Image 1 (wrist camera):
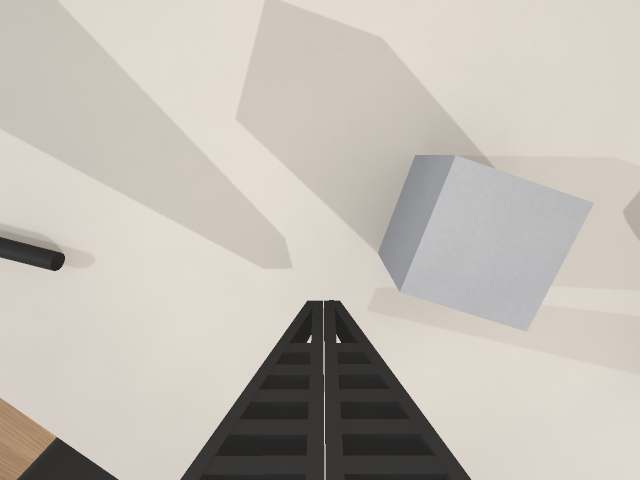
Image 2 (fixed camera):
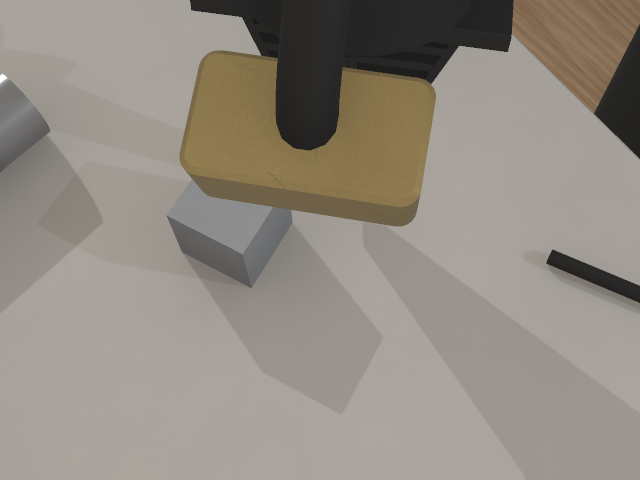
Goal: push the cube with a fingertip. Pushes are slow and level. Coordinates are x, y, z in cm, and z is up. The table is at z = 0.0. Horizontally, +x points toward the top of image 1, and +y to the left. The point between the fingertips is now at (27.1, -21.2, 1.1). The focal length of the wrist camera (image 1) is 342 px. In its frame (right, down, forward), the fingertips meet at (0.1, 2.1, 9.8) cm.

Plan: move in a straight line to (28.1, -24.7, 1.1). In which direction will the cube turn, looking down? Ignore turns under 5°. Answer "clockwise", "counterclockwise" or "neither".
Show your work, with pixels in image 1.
The push goes from (323, 311) to (449, 279).
In image 1, it goes mostly right.
The center of mass is at (464, 233). Projected to the push's height, it's at (458, 229).
The push's line passes below the center of mass.
Pushing right, below the center of mass, turns it counterclockwise.
Answer: counterclockwise

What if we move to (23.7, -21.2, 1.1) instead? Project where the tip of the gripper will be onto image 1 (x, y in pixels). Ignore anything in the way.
(323, 412)

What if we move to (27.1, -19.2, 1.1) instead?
(250, 309)

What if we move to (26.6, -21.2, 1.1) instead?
(323, 328)

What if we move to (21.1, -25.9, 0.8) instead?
(462, 471)
